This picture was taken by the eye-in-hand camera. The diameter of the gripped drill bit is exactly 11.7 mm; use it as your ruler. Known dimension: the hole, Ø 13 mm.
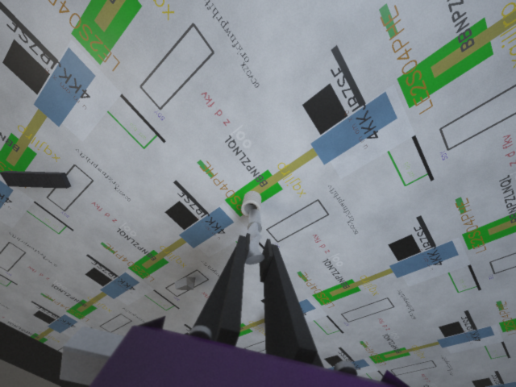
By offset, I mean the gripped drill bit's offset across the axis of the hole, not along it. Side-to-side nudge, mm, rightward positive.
-5 mm
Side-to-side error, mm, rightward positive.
5 mm
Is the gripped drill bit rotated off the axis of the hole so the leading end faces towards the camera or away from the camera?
away
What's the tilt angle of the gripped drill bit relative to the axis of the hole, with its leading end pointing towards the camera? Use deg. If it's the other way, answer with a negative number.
-15
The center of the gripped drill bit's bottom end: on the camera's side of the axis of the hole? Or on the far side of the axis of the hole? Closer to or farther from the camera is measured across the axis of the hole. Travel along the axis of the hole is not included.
far side
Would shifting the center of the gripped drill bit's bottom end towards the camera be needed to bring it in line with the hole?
yes
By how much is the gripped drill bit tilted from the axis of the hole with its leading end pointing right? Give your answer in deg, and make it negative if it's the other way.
-2
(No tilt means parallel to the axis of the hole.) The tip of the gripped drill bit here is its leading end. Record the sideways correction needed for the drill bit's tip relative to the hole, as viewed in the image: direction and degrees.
Right, 2°
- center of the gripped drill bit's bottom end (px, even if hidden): (254, 214)
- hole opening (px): (250, 209)
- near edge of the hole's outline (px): (251, 204)
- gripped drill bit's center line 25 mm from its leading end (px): (254, 222)
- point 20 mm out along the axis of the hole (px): (248, 221)
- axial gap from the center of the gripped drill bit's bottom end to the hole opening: 1 mm
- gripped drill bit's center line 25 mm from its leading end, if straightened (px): (252, 229)
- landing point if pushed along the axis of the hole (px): (254, 213)
